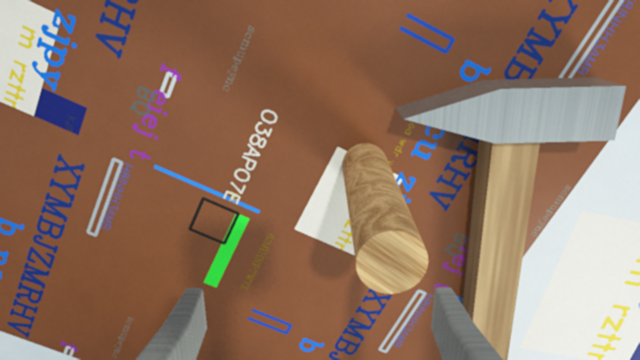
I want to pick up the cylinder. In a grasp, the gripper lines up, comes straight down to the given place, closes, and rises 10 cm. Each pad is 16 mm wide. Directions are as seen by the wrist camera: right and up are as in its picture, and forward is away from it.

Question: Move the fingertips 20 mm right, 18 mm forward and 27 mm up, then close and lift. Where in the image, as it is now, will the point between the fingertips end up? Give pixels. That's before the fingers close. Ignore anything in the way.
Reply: [377, 217]

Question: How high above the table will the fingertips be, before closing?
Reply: 75 mm

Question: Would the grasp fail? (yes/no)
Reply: no

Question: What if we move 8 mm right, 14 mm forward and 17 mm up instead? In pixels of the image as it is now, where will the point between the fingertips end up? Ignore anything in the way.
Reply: [344, 249]

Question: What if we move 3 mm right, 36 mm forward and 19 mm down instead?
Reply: [328, 332]

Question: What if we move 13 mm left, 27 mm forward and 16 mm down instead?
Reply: [283, 333]

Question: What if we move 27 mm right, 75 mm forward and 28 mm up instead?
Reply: [377, 204]

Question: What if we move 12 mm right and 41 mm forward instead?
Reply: [349, 280]

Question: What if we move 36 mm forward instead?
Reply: [319, 283]

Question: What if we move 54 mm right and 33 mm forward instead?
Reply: [461, 285]
